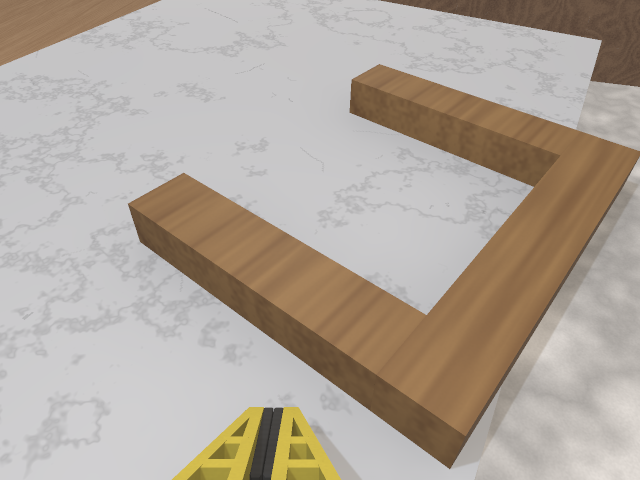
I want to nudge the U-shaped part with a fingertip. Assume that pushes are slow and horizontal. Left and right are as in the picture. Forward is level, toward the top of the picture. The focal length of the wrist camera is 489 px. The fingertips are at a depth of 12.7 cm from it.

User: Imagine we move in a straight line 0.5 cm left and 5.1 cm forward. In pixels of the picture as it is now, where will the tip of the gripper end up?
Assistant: (269, 275)

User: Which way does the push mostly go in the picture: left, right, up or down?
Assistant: up

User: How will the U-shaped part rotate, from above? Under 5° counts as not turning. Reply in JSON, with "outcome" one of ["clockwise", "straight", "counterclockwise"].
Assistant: {"outcome": "clockwise"}

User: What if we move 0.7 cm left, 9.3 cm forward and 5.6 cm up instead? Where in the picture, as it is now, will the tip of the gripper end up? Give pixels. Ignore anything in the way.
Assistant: (264, 59)

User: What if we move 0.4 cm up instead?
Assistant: (273, 411)

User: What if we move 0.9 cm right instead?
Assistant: (308, 418)
